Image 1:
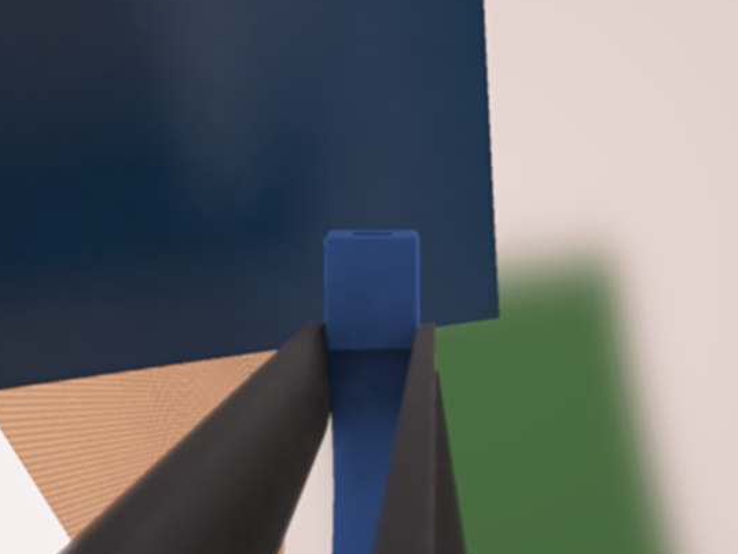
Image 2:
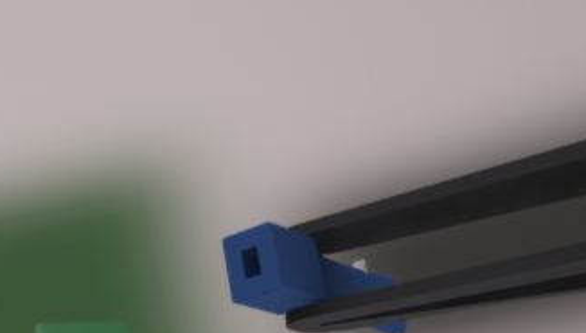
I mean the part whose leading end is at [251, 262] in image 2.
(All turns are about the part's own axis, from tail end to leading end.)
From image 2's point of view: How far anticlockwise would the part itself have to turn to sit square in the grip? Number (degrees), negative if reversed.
-4.5
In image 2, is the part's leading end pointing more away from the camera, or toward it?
Toward
